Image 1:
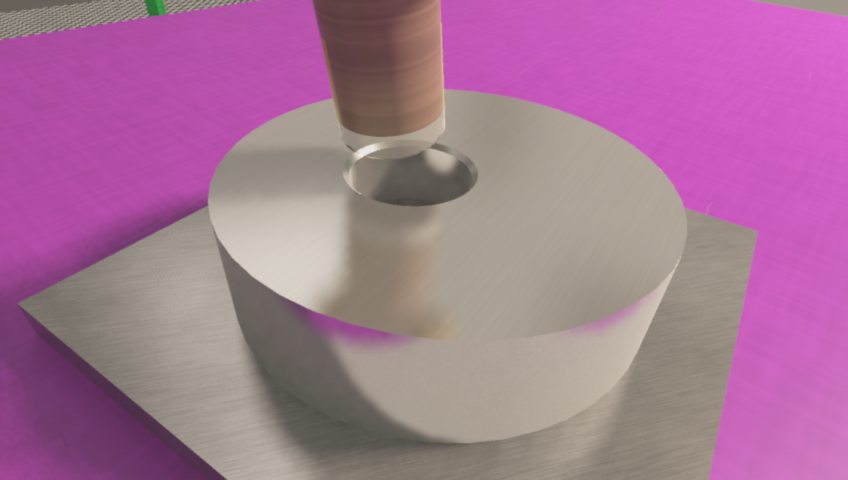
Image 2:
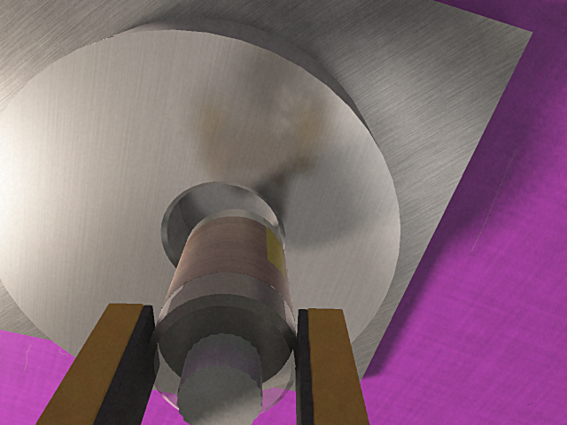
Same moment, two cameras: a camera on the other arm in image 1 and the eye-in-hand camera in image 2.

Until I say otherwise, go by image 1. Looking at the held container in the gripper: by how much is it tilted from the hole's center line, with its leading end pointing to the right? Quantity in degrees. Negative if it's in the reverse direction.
+6
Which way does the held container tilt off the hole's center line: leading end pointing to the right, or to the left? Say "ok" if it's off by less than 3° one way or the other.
Right
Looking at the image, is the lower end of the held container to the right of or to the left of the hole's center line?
Left
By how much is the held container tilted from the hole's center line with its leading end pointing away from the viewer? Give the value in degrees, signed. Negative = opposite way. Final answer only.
+7
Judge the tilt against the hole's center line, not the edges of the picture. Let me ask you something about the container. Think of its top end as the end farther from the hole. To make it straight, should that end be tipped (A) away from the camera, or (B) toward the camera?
A
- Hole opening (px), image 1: x=410, y=169
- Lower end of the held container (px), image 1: x=393, y=132
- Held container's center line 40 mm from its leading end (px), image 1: x=379, y=16
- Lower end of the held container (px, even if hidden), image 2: x=235, y=254
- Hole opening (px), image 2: x=223, y=238
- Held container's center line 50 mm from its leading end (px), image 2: x=227, y=327
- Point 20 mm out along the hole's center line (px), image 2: x=216, y=266
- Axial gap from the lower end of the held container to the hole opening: 1.43 cm
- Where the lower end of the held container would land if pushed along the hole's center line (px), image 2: x=238, y=234
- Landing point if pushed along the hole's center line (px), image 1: x=393, y=168
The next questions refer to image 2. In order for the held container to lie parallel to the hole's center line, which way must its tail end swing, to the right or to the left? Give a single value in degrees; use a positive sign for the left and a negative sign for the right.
+1
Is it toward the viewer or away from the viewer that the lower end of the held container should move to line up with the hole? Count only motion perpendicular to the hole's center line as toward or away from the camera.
Away
